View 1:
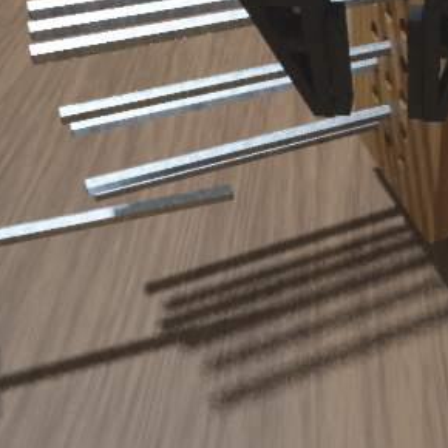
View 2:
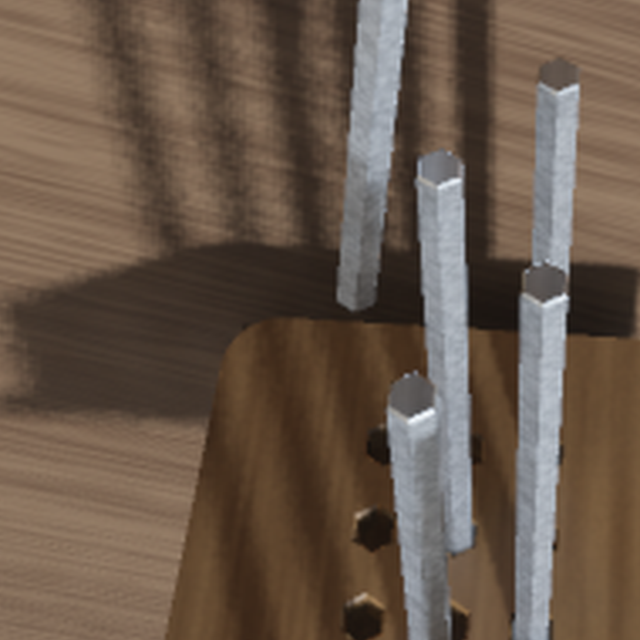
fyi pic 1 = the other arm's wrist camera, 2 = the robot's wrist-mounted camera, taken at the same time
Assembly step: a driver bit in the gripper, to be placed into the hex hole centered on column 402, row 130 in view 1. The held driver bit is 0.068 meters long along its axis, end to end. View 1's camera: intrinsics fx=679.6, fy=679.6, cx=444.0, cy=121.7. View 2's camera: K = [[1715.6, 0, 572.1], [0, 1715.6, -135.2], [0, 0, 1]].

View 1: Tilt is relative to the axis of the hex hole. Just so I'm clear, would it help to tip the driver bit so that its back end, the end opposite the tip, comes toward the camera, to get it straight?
Yes
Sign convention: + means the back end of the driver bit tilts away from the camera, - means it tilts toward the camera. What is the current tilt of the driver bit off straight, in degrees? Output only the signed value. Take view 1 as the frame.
+4
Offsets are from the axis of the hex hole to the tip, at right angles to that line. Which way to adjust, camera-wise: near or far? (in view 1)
Near.
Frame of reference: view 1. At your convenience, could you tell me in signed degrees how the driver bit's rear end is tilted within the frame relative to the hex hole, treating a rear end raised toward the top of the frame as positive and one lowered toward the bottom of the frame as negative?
+4°
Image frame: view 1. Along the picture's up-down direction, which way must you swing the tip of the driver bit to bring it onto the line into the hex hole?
Upward
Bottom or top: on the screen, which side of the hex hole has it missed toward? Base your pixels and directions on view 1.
bottom
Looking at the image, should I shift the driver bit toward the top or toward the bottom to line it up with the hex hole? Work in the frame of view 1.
Shift it toward the top of the image.
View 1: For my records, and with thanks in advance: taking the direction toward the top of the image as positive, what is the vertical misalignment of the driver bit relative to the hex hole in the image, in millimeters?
-3 mm
